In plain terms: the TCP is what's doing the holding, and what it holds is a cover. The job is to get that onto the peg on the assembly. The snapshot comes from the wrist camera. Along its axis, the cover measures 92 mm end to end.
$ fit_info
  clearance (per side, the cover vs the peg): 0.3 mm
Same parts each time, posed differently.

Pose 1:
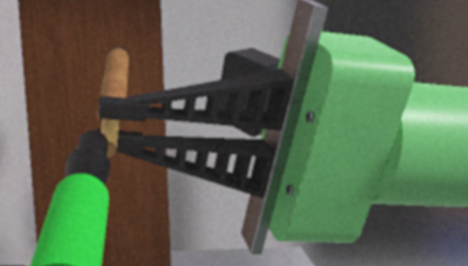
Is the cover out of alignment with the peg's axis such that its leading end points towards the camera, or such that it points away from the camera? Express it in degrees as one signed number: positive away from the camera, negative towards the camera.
5.1
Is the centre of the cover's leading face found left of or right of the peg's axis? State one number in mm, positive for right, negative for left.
-5.3
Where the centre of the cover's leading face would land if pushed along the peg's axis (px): x=93, y=143
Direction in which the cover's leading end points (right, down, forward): [-0.04, -0.36, 0.93]

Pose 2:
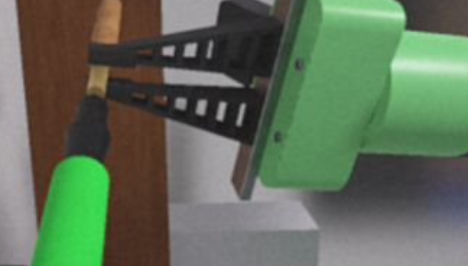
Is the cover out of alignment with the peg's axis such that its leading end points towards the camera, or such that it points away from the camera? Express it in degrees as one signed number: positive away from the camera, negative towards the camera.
0.0
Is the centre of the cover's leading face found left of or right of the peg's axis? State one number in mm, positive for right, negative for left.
0.0
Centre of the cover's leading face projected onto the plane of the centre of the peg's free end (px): x=95, y=94
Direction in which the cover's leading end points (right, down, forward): [-0.04, -0.51, 0.86]

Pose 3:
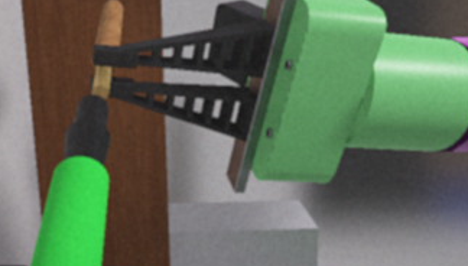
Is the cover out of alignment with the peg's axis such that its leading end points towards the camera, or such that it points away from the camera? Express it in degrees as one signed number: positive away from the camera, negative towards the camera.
0.1
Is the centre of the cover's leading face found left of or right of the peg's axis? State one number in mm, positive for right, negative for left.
-1.7
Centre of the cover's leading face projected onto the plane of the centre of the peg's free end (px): x=98, y=77
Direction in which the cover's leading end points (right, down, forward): [-0.04, -0.51, 0.86]
